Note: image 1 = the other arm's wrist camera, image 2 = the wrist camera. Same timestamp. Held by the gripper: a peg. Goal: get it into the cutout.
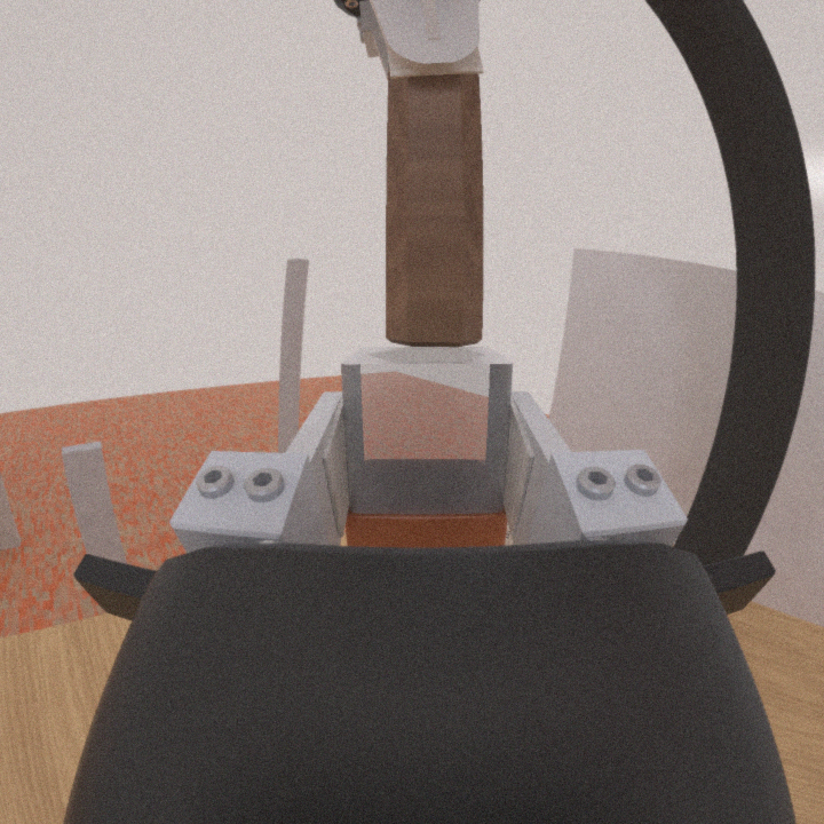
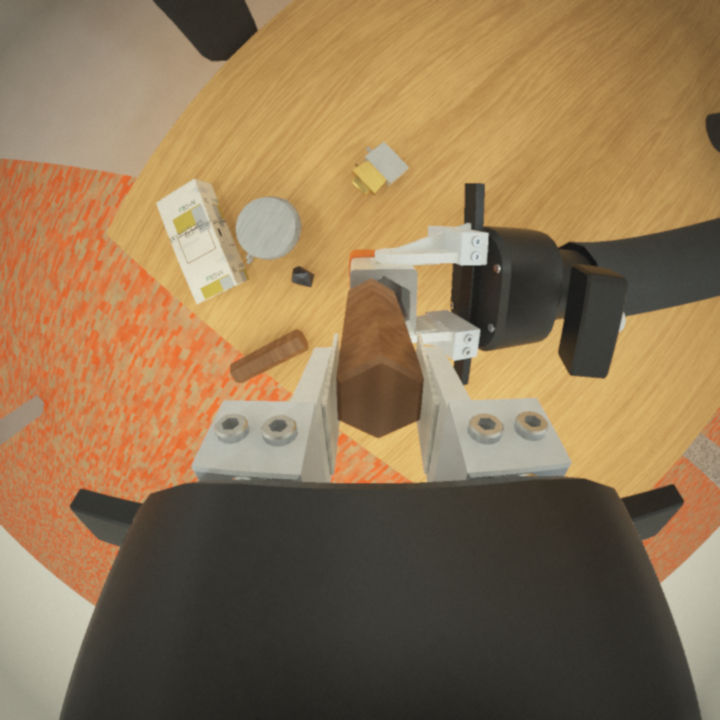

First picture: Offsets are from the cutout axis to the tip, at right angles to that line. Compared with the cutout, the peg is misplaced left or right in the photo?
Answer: Right

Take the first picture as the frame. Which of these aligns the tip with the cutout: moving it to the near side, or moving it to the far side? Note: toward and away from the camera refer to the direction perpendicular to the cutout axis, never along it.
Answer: Near side

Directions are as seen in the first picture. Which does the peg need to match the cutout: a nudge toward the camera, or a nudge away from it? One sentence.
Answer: It needs a nudge toward the camera.

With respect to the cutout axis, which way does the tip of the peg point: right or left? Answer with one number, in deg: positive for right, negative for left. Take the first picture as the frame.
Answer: -1

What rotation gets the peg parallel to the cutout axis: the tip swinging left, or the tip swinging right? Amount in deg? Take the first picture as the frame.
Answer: 1° right
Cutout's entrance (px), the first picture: (426, 353)
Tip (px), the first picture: (434, 342)
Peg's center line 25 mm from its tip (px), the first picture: (434, 246)
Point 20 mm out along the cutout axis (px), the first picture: (425, 270)
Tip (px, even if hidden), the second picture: (370, 302)
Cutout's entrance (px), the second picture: (383, 305)
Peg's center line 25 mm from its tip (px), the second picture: (372, 319)
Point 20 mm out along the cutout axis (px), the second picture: (387, 319)
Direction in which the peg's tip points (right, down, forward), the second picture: [0.00, -0.43, 0.90]
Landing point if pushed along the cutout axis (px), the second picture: (370, 301)
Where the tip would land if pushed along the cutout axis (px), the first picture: (434, 350)

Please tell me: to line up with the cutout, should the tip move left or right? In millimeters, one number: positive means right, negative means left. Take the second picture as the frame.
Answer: 6.1

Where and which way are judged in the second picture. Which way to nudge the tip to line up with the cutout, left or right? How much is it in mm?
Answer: 6.1 mm right
